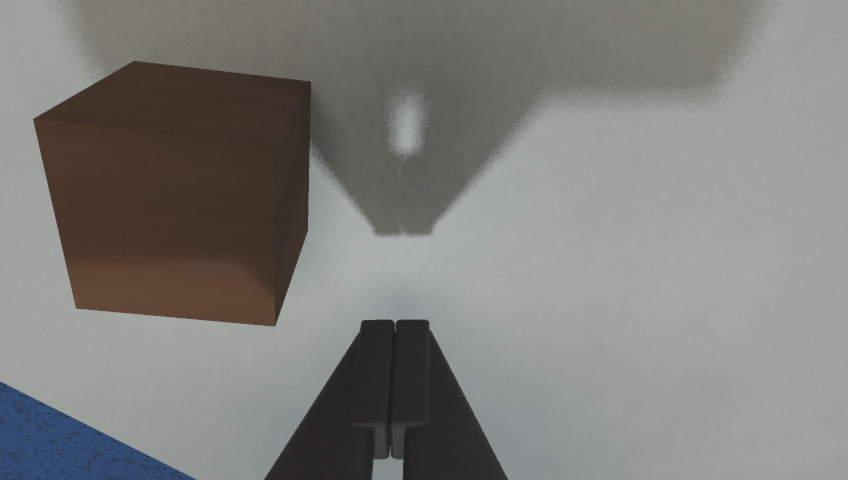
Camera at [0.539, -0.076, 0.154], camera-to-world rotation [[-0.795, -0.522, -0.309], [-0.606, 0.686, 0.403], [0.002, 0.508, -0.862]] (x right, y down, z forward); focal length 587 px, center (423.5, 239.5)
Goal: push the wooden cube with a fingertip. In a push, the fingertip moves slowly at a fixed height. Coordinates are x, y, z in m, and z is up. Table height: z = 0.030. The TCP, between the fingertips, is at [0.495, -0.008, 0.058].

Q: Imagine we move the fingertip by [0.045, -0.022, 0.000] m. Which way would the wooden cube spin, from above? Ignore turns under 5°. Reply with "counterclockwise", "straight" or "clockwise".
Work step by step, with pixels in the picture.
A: The push goes from [395, 335] to [257, 133].
In the picture, it goes mostly up.
The center of mass is at [201, 187]. Projected to the push's height, it's at [185, 209].
The push's line passes right of the center of mass.
Pushing up, right of the center of mass, turns it counterclockwise.
Answer: counterclockwise
